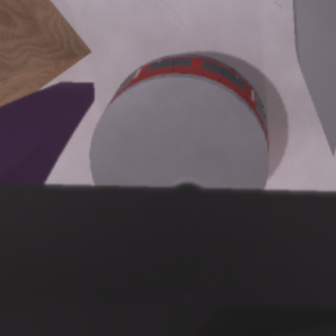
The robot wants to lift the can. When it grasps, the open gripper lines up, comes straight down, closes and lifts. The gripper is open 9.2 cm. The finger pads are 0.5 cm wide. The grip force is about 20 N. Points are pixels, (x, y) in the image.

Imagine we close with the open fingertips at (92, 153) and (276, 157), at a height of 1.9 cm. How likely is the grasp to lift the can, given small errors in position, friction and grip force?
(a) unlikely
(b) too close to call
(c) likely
c
